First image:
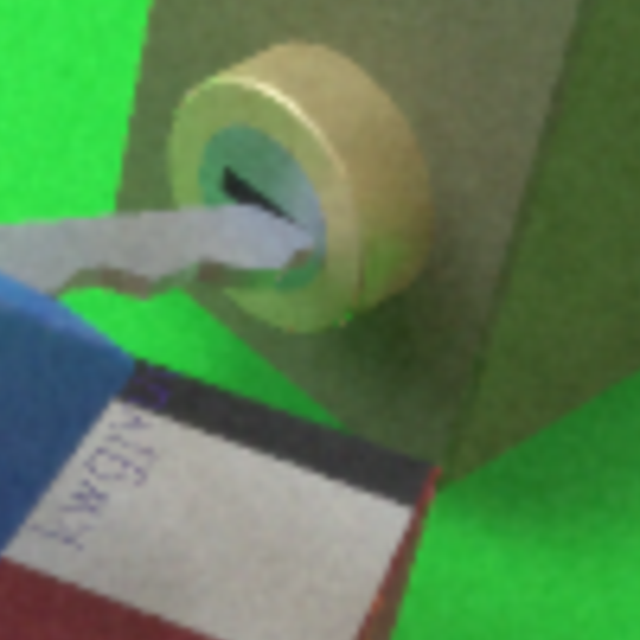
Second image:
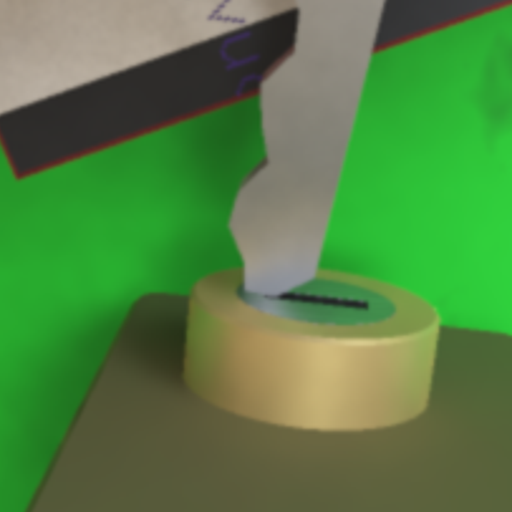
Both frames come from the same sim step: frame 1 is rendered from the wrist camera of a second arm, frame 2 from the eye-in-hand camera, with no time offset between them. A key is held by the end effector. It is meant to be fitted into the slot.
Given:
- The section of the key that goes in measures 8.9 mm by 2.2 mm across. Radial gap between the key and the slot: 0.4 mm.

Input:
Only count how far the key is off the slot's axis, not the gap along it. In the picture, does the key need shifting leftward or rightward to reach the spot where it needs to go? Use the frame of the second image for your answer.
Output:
It needs shifting rightward.
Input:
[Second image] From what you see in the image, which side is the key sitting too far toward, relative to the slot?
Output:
The left
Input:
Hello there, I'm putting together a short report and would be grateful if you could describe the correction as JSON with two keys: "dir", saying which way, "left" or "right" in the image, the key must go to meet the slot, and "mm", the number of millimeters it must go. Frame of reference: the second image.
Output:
{"dir": "right", "mm": 5.2}
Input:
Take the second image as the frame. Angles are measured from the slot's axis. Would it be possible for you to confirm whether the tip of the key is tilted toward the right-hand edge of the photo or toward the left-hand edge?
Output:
It is tilted toward the left-hand edge.
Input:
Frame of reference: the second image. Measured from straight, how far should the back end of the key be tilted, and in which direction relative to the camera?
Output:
19°, away from the camera
